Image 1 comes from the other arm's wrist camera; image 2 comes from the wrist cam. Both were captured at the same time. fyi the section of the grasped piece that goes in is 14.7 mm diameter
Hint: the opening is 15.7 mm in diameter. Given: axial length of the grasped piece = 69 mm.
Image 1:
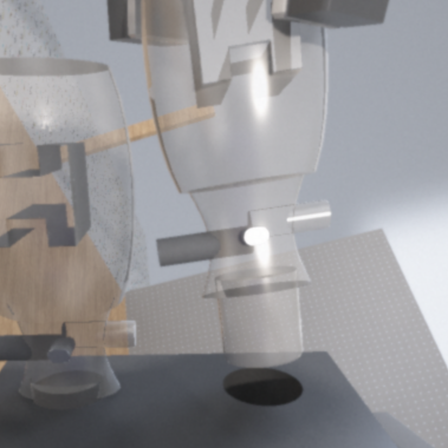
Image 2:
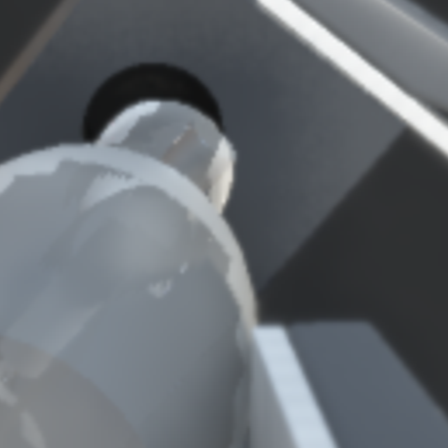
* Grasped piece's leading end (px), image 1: (263, 355)
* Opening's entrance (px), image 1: (262, 385)
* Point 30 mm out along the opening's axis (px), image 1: (272, 234)
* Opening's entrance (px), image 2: (152, 131)
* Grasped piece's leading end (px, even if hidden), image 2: (164, 165)
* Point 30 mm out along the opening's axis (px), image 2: (163, 224)
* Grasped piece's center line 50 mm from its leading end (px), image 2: (52, 371)
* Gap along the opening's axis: 7.5 mm
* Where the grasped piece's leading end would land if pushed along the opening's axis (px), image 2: (161, 145)
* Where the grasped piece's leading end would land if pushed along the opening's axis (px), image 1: (260, 389)
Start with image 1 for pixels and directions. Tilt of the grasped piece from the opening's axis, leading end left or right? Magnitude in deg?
Right, 9°
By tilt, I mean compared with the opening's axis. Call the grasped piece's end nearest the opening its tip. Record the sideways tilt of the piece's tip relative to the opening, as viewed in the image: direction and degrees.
Right, 9°
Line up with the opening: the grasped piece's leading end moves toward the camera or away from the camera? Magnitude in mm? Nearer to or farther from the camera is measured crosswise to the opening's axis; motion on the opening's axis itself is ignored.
Away, 1.9 mm
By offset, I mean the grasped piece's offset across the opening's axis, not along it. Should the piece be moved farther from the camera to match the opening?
Yes
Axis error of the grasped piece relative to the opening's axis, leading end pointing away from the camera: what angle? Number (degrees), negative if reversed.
-7
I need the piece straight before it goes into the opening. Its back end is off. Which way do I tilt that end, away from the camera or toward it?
Toward the camera.
